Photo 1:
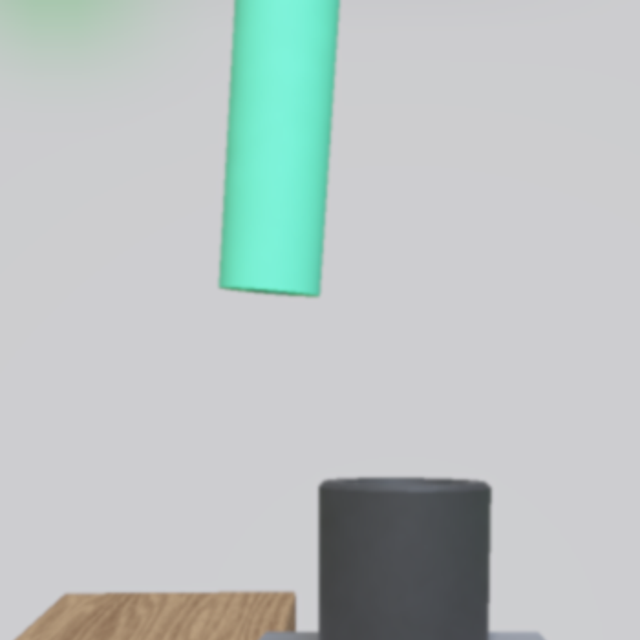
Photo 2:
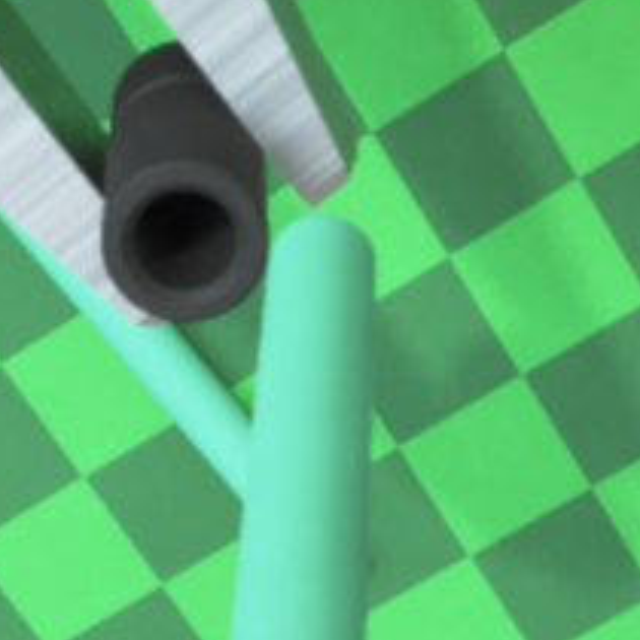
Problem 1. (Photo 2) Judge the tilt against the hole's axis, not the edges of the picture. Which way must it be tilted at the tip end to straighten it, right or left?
left
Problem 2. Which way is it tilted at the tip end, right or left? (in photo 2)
right
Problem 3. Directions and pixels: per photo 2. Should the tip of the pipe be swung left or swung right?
It should be swung left.
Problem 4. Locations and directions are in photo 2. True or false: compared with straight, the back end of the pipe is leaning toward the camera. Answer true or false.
false
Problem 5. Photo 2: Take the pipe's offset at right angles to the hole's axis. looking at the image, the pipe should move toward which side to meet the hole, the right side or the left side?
the left side
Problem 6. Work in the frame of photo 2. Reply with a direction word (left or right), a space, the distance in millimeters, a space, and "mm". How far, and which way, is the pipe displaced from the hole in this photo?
right 10.1 mm
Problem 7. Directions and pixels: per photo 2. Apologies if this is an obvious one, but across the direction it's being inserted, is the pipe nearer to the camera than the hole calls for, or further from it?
nearer
